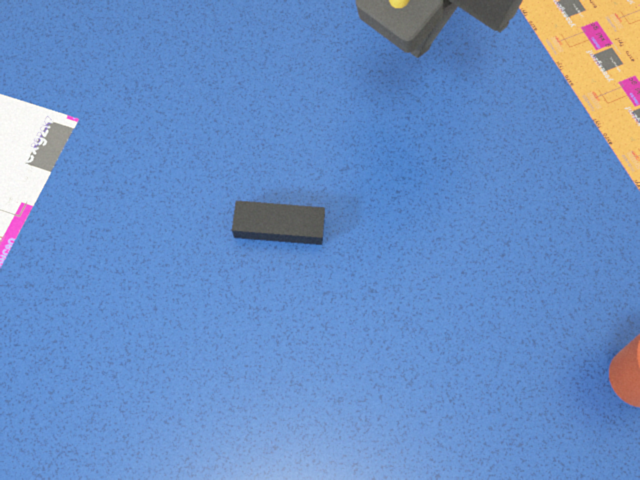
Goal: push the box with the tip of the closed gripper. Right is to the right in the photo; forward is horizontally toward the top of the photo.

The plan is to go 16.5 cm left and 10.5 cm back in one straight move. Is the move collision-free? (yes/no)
yes
